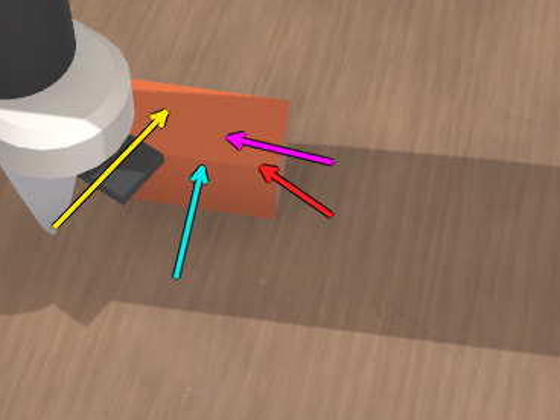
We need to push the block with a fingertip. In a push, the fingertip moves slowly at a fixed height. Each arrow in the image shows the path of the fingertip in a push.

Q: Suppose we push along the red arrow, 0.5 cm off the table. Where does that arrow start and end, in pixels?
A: From (330, 214) to (262, 167)

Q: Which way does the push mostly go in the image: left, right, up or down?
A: left

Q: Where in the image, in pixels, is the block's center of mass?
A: (203, 149)

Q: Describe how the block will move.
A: It slides, and turns counterclockwise by about 10° (seen from above).
